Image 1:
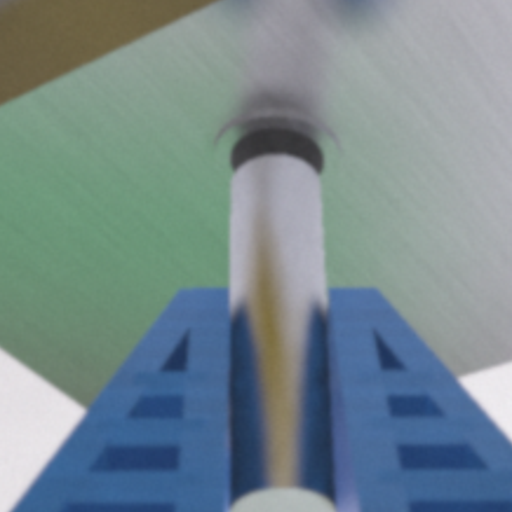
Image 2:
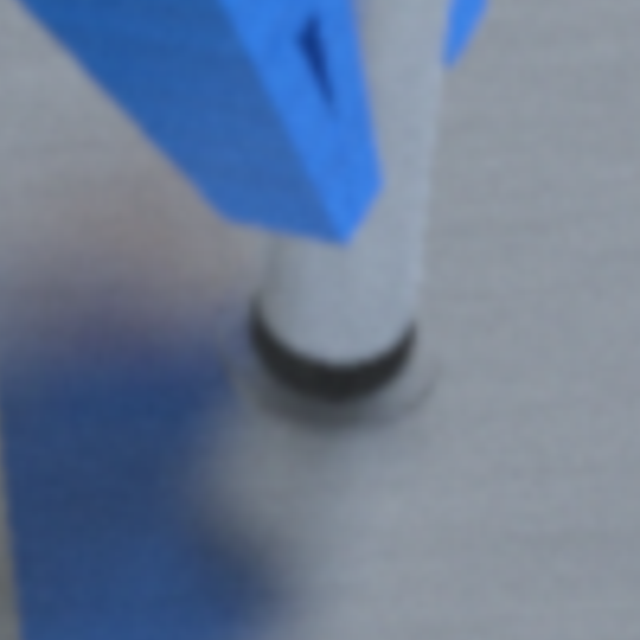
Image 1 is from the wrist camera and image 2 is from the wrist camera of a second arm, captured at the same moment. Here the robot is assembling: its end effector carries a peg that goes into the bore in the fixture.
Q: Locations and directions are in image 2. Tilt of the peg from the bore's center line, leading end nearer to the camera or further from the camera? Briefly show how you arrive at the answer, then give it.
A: Leading end at (336, 294)
20 mm back along its center line: (355, 80)
If it were straight, that would be at (368, 106)
The difference has a component of 23.6 px further from the camera
At about 15.67 px/mm, that's 23.6 / 15.67 = 1.5 mm
Its back end leans asin(1.5 / 20) = 4° that way, so its leading end points nearer to the camera
Answer: Nearer

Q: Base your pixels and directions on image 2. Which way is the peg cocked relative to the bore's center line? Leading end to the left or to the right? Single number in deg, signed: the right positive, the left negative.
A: 3
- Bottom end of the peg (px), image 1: (275, 187)
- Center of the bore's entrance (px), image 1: (277, 160)
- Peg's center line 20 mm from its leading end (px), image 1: (278, 342)
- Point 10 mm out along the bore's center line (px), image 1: (272, 236)
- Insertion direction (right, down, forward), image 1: [0.04, -0.81, 0.58]
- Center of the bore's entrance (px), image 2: (331, 326)
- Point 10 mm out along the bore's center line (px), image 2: (346, 237)
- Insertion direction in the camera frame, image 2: [0.00, 0.65, 0.76]
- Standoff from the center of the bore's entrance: 3.6 mm
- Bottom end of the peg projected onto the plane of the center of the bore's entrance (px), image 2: (330, 326)
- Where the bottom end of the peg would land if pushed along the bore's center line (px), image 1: (277, 160)

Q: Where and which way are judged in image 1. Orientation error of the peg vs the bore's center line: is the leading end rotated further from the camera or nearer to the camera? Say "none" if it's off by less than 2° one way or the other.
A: Further

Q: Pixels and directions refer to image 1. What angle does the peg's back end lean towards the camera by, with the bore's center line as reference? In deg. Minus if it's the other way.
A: 4
